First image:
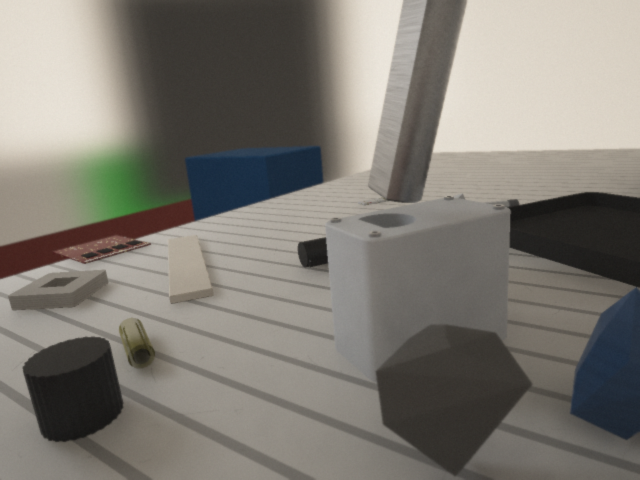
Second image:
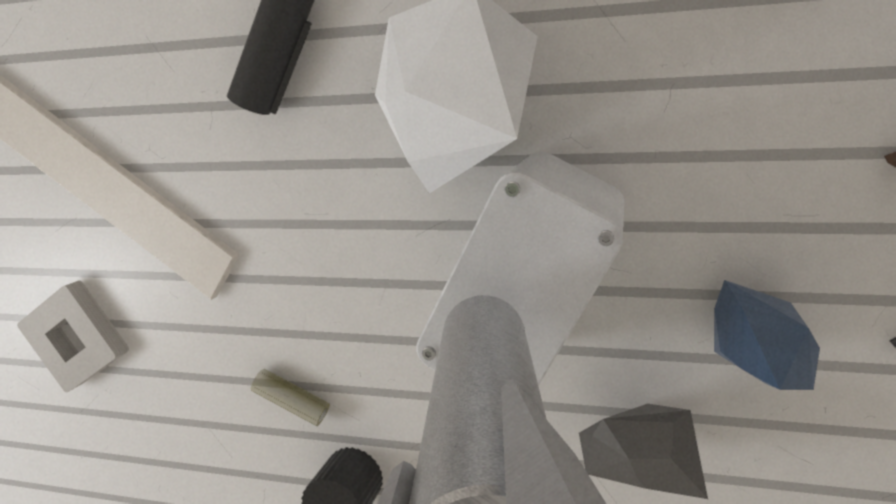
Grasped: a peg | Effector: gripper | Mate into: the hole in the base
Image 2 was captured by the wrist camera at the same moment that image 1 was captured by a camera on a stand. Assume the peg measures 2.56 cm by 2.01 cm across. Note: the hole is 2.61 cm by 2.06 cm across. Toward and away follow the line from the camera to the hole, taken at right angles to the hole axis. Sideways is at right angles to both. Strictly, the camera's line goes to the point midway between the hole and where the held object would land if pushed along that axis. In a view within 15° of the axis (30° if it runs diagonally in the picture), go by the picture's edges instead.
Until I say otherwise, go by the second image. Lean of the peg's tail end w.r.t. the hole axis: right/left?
right

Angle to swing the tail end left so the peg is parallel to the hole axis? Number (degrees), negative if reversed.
9

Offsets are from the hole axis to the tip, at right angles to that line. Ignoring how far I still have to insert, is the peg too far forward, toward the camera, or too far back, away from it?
It's too far forward.

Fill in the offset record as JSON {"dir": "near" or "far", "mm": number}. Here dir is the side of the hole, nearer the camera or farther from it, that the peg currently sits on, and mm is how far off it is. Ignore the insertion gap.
{"dir": "near", "mm": 4}

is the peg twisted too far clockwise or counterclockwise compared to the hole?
clockwise

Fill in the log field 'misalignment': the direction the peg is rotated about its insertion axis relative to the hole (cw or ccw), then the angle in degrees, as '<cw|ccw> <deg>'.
cw 10

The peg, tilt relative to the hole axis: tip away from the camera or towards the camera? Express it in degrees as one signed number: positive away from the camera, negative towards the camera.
11

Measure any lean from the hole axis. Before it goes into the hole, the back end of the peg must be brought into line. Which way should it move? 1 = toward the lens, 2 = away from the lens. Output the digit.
2
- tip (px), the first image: (391, 195)
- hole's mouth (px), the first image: (385, 220)
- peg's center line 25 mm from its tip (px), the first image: (403, 136)
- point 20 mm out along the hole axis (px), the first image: (383, 174)
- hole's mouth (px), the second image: (486, 333)
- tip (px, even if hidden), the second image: (483, 334)
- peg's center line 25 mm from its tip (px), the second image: (484, 360)
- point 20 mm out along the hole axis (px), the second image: (472, 357)
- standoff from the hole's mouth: 10 mm
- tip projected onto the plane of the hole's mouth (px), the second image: (490, 322)
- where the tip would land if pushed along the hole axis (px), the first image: (392, 218)

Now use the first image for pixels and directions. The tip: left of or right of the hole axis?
right

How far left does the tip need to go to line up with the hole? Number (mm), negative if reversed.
3
